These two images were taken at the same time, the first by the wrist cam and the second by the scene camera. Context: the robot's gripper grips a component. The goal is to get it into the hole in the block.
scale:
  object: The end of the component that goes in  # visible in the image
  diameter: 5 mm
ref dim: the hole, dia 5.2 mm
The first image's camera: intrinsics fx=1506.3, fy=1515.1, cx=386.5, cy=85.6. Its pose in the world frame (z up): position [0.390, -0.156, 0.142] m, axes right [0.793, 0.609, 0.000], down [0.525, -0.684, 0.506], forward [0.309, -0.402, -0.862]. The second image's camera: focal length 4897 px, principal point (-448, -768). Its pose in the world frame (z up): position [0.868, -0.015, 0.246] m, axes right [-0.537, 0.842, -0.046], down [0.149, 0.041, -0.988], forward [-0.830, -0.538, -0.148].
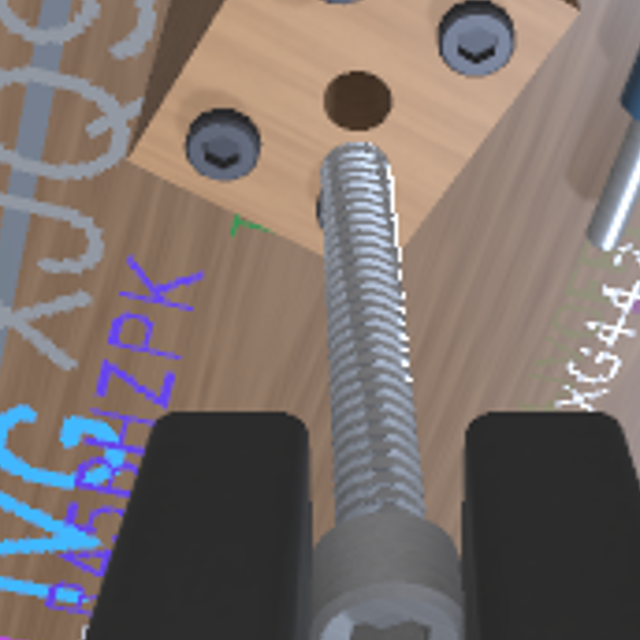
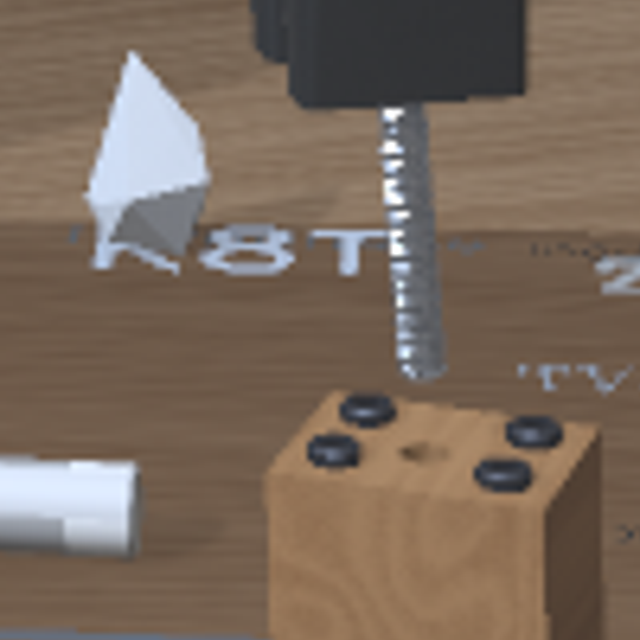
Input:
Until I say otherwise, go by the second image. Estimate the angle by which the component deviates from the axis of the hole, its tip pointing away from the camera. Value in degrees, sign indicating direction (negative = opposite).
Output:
4
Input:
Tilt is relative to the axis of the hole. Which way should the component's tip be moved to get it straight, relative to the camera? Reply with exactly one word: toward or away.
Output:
toward
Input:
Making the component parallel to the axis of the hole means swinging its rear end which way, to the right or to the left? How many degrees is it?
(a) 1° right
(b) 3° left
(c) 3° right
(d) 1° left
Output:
c
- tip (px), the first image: (355, 167)
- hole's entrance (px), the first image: (357, 101)
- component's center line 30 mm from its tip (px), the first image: (379, 510)
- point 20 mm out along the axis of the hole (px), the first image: (352, 264)
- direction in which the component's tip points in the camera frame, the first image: [-0.06, -0.56, 0.82]
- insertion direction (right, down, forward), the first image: [0.00, -0.51, 0.86]
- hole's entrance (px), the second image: (425, 453)
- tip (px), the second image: (422, 371)
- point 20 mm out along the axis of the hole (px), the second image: (421, 265)
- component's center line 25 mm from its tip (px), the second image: (404, 142)
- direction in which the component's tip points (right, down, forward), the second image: [0.11, 0.97, 0.21]
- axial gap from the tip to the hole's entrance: 8.7 mm
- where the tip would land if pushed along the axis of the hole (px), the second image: (424, 453)
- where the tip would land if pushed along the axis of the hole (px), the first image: (357, 102)
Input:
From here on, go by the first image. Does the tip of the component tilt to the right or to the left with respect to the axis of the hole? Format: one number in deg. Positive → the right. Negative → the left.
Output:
-4
